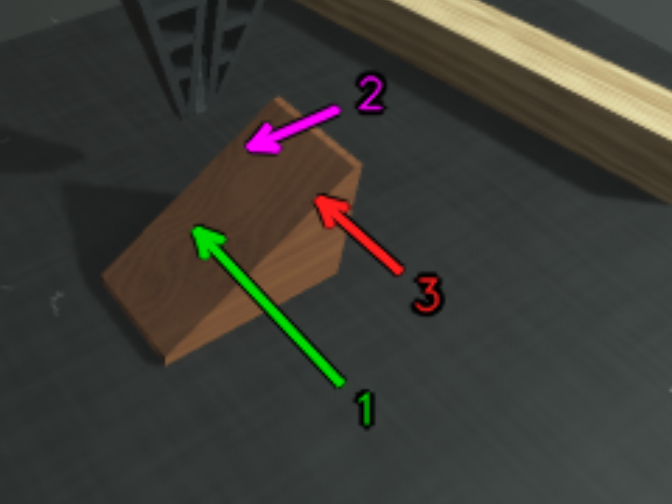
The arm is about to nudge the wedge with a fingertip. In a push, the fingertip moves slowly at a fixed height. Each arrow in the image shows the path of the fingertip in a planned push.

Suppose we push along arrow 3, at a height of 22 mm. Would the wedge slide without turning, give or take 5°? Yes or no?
No
